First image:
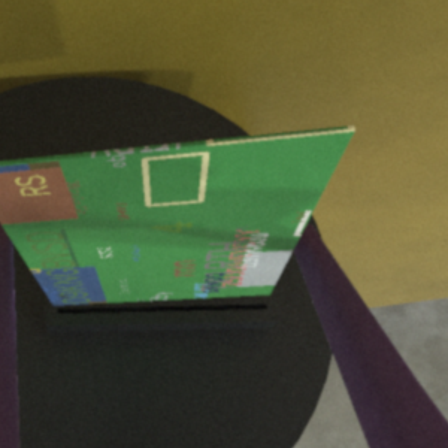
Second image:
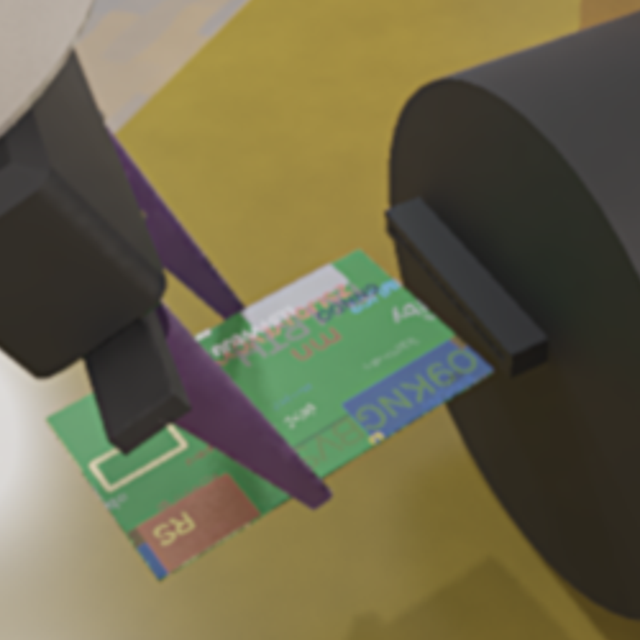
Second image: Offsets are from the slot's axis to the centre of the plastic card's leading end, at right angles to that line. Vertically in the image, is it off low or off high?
Low

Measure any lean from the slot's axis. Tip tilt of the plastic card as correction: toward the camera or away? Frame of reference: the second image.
As correction, the tip should be tilted 3° toward the camera.

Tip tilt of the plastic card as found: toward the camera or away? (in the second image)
As found, the tip is tilted 3° away from the camera.

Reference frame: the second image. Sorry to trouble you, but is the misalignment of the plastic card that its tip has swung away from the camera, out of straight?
Yes

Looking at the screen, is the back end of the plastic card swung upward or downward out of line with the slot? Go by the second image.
downward

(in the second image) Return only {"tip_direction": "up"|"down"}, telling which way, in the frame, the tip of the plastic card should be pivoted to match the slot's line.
{"tip_direction": "down"}
